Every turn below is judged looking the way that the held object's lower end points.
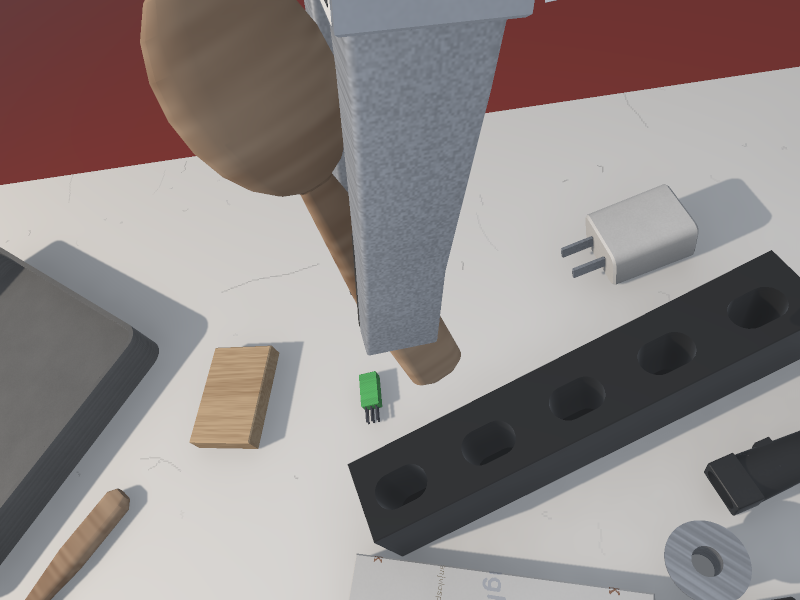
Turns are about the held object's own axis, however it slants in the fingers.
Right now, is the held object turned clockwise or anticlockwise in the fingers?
Anticlockwise
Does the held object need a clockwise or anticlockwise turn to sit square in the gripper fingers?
Clockwise
